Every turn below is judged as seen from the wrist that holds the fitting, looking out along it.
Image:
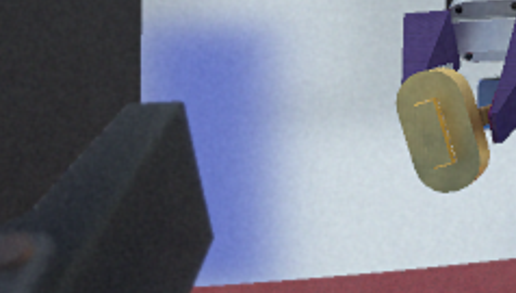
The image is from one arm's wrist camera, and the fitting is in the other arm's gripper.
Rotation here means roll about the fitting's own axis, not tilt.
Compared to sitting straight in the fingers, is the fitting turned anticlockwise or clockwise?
Clockwise
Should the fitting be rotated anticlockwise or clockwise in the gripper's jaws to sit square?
Anticlockwise
